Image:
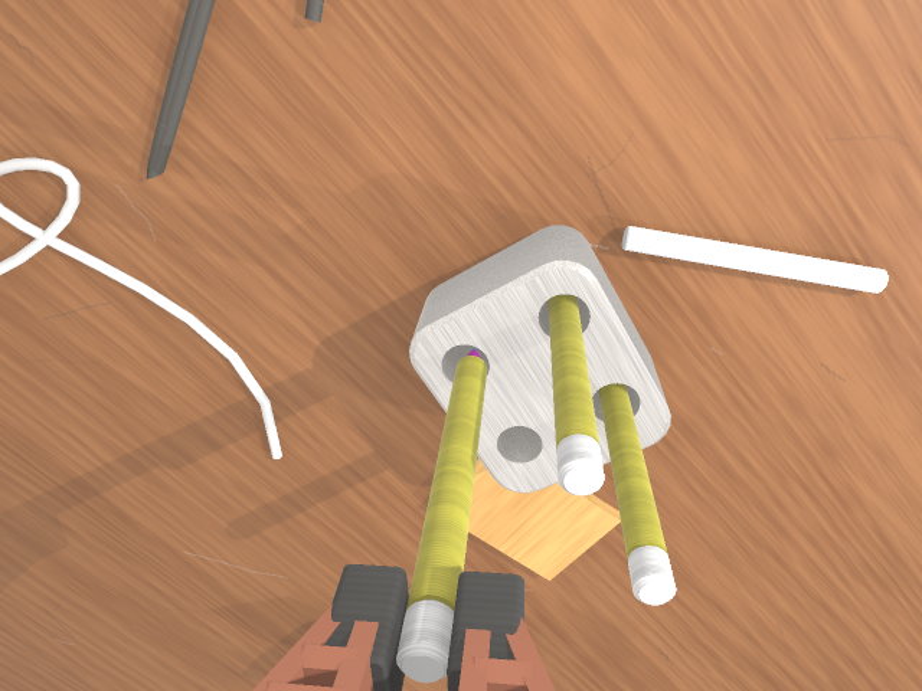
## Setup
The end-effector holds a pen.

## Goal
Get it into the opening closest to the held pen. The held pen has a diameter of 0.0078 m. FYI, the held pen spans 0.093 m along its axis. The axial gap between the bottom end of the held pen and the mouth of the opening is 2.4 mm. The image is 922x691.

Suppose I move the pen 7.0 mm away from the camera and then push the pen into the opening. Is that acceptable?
Yes. It's already straight, so go ahead.
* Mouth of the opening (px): (465, 365)
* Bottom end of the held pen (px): (474, 349)
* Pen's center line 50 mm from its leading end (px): (455, 470)
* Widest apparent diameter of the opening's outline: 48 px
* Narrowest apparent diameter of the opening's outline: 41 px
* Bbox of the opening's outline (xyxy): [441, 344, 489, 386]
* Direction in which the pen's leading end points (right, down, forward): [0.11, -0.47, 0.88]
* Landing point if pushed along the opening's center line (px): (475, 344)
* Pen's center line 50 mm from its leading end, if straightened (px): (455, 470)
